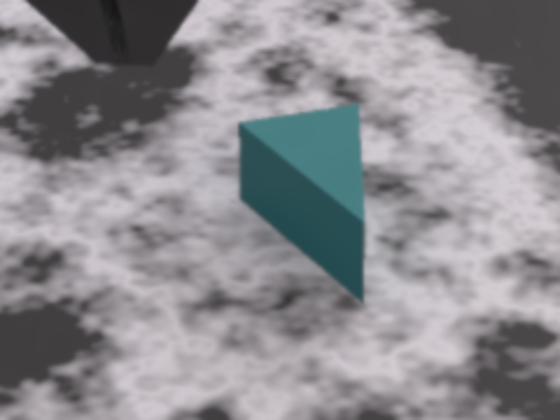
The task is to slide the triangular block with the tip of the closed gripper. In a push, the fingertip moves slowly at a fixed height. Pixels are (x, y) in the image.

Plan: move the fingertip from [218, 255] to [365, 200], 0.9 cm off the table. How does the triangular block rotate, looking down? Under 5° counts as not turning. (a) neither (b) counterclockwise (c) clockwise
b
